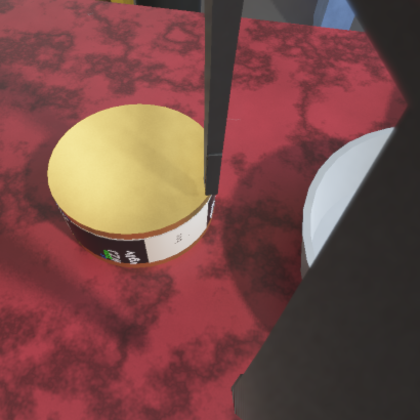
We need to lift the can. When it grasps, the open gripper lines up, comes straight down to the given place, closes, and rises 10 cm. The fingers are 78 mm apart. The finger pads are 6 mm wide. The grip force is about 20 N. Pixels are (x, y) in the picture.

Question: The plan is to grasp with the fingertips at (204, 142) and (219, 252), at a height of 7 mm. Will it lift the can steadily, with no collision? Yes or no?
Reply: No
